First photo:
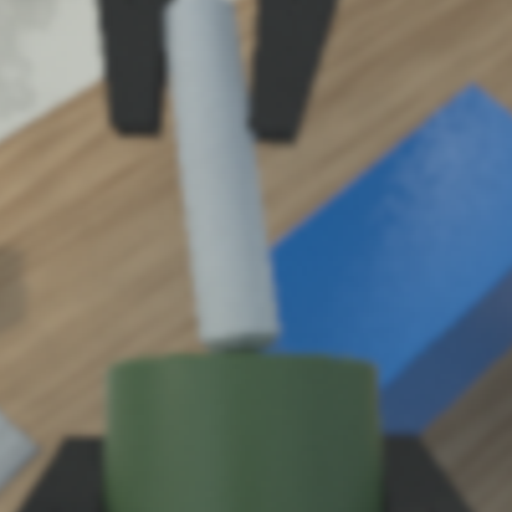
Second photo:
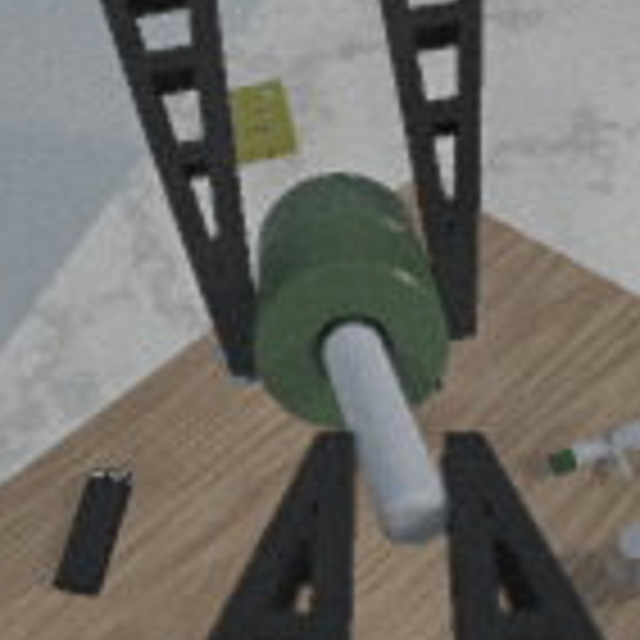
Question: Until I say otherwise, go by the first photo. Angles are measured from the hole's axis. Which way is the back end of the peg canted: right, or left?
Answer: It's canted left.
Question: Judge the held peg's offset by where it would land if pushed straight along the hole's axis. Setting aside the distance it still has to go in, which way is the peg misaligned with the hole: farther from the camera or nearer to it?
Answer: Nearer
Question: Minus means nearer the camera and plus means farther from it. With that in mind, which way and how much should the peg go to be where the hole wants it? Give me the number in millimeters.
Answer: +2 mm
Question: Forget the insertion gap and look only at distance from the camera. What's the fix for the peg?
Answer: Move it away from the camera.
